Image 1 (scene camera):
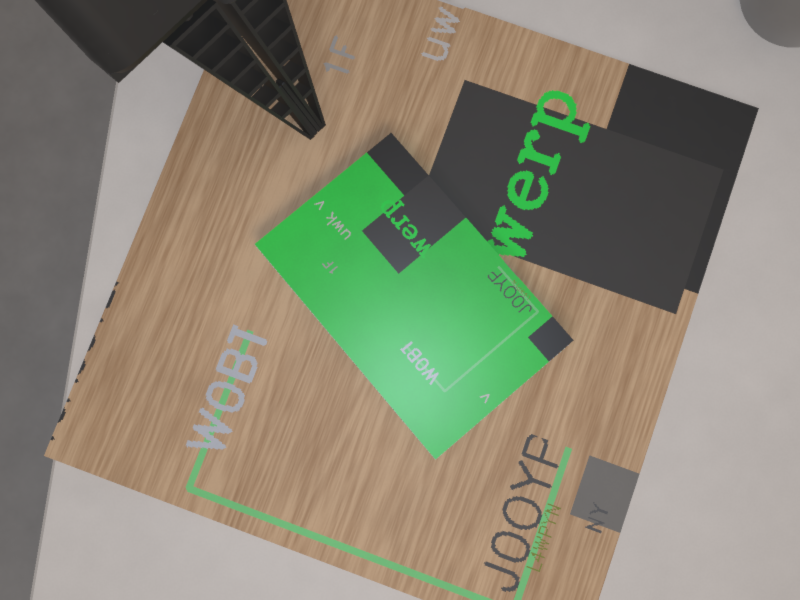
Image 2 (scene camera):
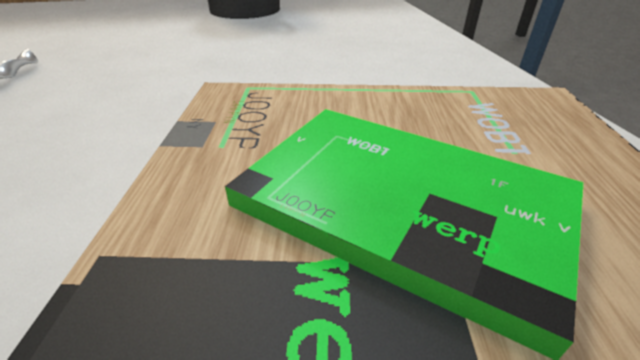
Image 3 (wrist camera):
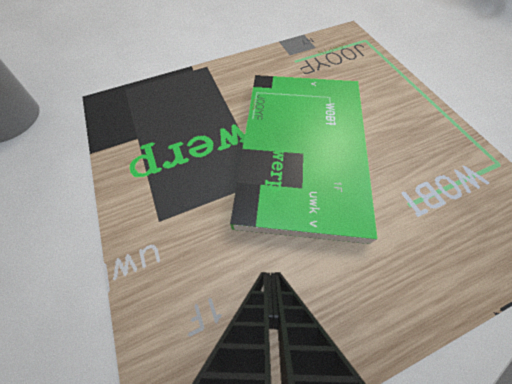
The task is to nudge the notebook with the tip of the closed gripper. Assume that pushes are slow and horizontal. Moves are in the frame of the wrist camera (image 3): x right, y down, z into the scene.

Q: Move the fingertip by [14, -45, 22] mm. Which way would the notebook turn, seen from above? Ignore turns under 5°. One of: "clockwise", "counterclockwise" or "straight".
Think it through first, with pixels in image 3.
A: The push goes from [270, 277] to [288, 200].
In image 3, it goes mostly up.
The center of mass is at [303, 146].
The push's line passes through the center of mass.
Pushing up, through the center of mass, slides it with almost no turn.
Answer: straight

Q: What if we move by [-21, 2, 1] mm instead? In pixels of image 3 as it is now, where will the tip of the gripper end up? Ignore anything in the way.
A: [236, 279]

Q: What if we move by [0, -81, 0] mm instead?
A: [270, 140]

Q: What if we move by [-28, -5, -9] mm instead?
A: [221, 273]

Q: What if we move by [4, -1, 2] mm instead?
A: [277, 274]

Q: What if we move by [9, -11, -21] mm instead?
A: [292, 271]
